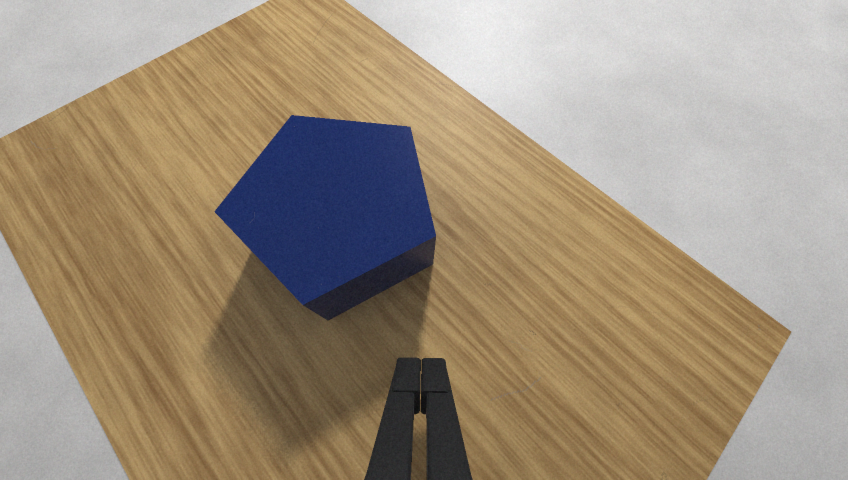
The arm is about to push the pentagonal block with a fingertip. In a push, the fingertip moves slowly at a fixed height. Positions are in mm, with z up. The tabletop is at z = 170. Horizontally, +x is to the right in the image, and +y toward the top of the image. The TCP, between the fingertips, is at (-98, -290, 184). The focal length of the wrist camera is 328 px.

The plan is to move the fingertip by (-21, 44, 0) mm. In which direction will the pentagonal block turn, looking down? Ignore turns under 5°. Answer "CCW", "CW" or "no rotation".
no rotation

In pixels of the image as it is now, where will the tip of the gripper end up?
(369, 254)
